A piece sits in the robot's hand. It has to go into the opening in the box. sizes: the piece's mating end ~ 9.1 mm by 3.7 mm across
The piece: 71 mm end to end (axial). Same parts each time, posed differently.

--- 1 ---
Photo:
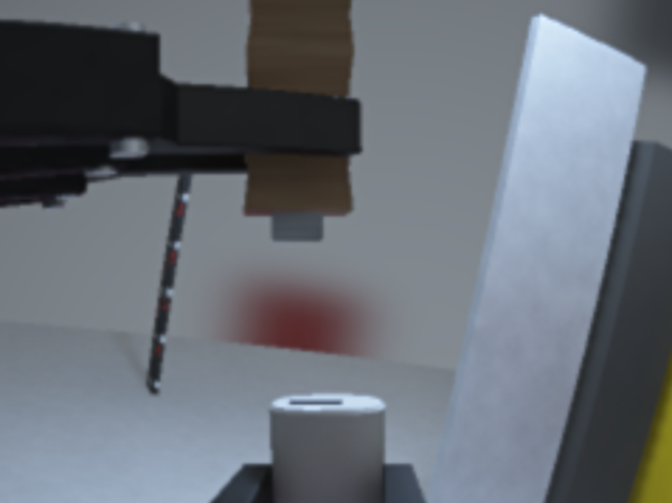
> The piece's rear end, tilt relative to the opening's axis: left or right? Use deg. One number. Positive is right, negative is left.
0
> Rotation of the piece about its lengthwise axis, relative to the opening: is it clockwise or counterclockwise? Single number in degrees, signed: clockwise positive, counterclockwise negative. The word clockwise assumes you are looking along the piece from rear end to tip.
-10
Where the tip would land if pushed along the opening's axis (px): (299, 399)

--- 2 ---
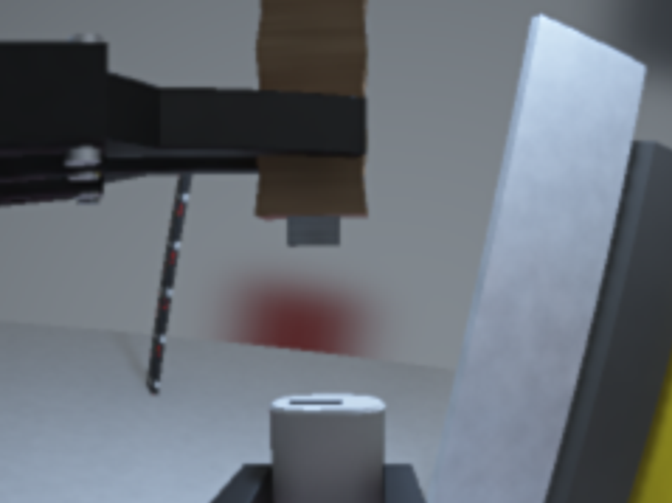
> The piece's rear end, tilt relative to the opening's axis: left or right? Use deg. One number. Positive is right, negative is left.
0
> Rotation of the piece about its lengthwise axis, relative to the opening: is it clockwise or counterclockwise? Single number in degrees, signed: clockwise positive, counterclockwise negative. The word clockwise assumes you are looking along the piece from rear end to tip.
0
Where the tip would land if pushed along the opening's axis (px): (315, 402)

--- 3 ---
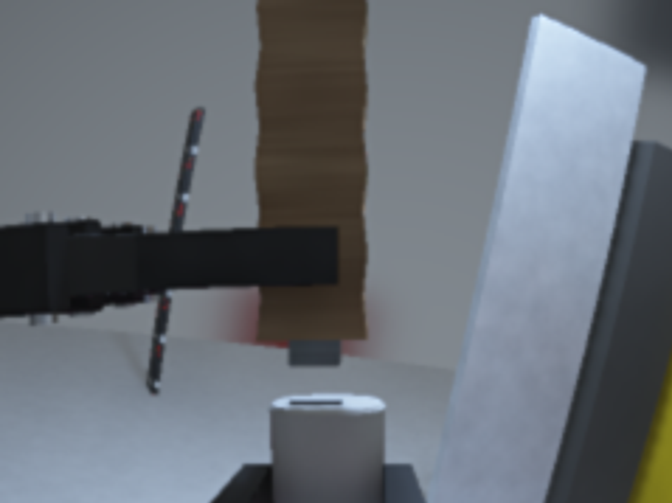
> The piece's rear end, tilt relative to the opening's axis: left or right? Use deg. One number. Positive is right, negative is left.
0
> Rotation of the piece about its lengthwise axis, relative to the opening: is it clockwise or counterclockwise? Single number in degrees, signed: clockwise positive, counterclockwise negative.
0
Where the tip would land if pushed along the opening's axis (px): (315, 402)

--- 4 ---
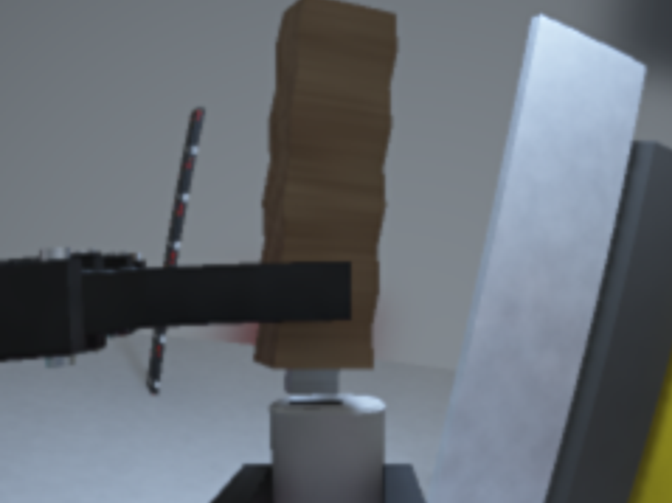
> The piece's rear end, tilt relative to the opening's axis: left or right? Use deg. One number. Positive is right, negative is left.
4
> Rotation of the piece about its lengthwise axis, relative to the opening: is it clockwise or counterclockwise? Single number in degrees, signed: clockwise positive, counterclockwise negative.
-27
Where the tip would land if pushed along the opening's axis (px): (311, 400)

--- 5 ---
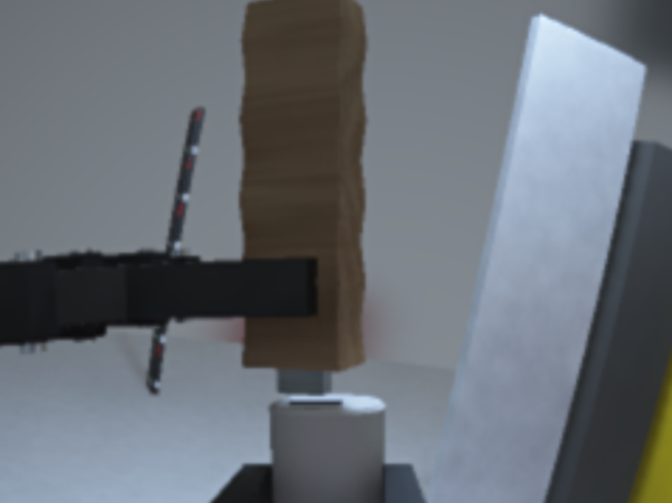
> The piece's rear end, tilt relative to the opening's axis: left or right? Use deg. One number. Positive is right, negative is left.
0
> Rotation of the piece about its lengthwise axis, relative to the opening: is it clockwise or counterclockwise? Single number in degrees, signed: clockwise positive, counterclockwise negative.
19
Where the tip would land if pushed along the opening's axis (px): (304, 402)

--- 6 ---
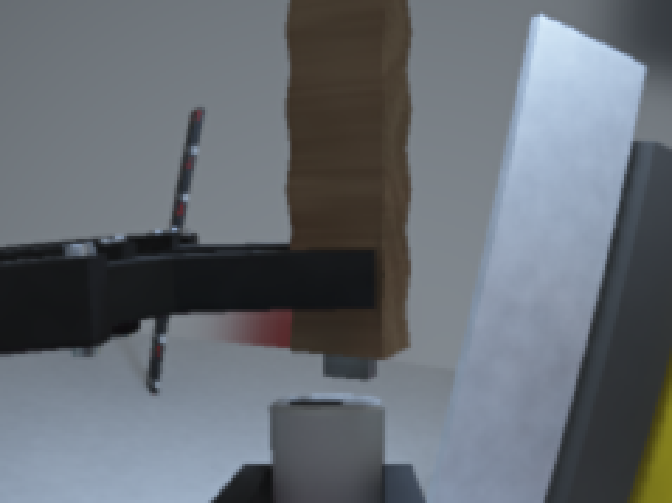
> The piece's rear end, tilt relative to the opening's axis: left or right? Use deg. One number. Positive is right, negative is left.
0
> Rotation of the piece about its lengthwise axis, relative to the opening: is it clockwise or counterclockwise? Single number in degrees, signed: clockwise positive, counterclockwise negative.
23
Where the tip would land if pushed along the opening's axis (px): (350, 396)

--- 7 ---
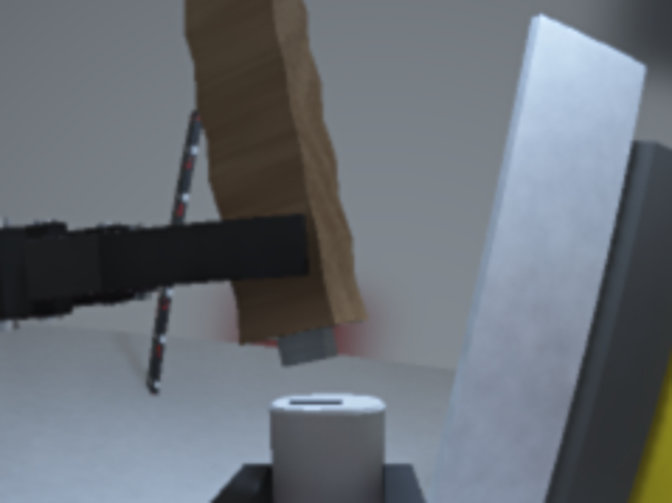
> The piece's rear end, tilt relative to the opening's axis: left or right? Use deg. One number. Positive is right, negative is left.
-10
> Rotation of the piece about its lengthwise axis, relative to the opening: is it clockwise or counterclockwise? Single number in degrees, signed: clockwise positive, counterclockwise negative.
24
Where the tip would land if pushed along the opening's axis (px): (311, 408)
